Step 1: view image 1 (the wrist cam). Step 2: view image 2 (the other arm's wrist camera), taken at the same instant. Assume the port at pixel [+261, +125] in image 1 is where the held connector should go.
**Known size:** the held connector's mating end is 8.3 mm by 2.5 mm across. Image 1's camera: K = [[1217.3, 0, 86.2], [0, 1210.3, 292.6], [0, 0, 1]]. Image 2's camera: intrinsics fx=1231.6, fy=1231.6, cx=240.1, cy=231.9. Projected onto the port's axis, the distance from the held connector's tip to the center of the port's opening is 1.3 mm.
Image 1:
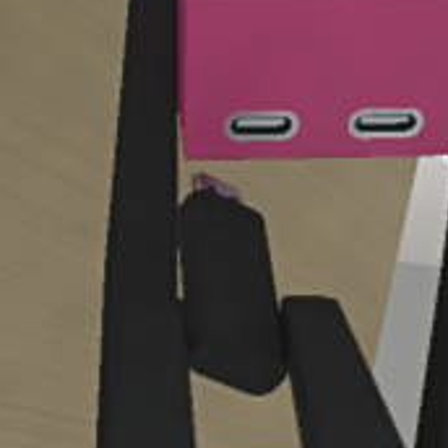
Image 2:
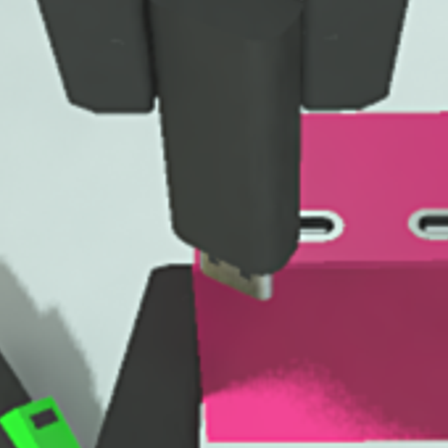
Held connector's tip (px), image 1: [217, 185]
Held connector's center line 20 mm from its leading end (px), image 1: [227, 276]
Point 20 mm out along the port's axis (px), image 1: [277, 201]
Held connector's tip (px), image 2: [237, 279]
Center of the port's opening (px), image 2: [294, 226]
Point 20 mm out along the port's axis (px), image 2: [295, 78]
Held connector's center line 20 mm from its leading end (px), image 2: [230, 144]
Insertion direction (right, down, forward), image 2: [0.03, 0.71, 0.70]
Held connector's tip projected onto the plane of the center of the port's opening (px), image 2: [237, 288]
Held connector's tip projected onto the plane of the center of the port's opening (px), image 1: [216, 180]
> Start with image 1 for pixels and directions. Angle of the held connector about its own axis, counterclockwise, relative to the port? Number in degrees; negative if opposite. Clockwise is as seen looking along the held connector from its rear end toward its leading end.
-31
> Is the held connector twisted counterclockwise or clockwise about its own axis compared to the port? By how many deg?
Clockwise, 31 deg
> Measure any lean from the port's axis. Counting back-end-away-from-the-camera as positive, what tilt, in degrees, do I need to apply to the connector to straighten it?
-6 degrees
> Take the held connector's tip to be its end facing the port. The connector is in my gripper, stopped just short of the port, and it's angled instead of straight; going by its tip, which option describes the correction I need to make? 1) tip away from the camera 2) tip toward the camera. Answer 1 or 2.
1
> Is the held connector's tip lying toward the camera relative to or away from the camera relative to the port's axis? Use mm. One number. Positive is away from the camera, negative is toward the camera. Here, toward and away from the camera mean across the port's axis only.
7.8
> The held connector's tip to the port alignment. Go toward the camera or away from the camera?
Toward
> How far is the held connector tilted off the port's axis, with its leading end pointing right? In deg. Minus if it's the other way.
1
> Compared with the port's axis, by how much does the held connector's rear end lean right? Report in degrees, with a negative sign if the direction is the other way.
-1
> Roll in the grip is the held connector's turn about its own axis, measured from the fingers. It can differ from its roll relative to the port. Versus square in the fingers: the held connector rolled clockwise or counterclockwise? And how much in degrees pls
Clockwise, 31 deg
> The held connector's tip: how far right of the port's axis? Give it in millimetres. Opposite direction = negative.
-7.6
